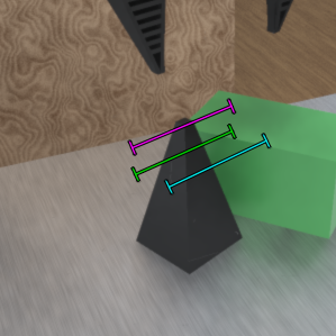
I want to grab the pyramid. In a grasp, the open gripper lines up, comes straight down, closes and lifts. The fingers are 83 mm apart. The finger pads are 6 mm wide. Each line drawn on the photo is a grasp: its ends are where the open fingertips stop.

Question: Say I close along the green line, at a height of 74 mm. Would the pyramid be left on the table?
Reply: No.
